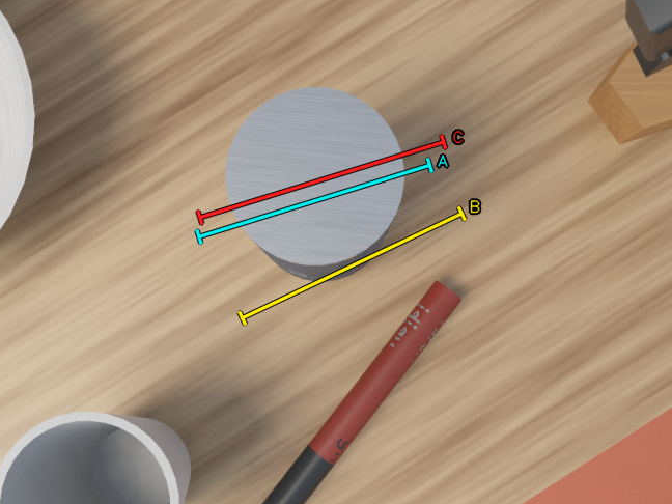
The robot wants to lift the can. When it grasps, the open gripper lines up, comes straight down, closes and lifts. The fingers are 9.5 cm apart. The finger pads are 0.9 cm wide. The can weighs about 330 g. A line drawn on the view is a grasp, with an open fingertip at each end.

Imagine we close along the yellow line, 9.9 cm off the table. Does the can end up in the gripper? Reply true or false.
false
